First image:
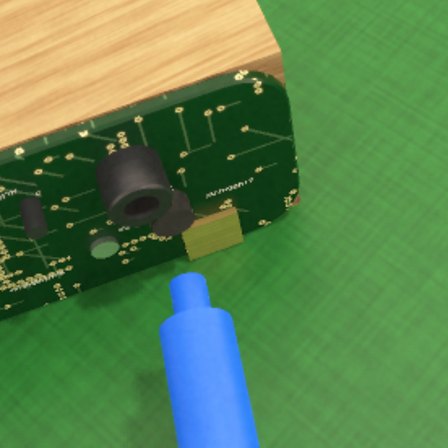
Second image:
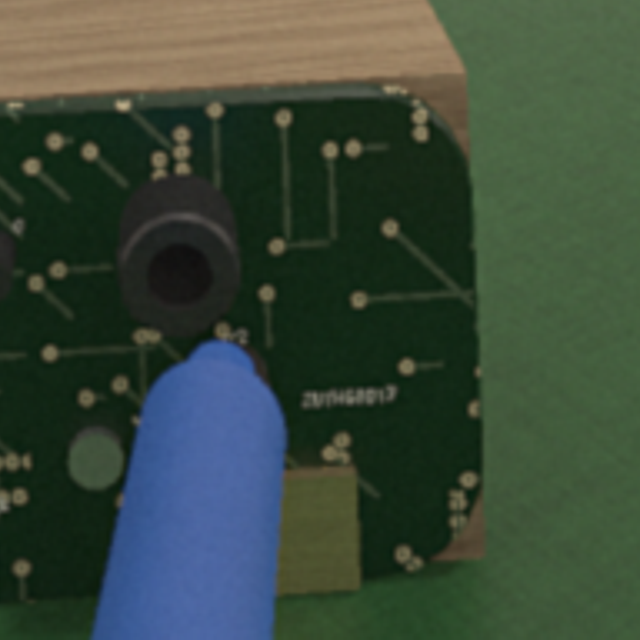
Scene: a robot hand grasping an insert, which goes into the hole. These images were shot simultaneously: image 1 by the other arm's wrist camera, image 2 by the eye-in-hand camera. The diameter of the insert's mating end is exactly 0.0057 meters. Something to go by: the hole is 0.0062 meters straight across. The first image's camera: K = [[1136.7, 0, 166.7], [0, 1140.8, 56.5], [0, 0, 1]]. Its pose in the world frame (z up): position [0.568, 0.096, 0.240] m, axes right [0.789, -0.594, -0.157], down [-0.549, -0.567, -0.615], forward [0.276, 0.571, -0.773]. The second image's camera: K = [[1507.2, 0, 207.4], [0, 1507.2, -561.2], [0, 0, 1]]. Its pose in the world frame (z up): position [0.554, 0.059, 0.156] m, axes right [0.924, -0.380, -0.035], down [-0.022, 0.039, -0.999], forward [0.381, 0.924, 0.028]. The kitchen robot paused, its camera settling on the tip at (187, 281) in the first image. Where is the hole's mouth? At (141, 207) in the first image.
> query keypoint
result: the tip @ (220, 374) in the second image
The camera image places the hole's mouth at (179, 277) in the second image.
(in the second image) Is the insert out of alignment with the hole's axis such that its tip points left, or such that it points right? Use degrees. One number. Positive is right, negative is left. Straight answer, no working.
+8
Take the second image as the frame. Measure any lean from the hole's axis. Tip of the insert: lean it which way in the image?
Left
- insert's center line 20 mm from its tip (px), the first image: (210, 405)
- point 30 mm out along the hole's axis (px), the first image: (198, 373)
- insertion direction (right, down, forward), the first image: [-0.29, -0.72, 0.63]
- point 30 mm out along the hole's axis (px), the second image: (189, 496)
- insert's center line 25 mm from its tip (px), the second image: (188, 601)
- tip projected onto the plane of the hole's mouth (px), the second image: (211, 276)
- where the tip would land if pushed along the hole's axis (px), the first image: (158, 201)
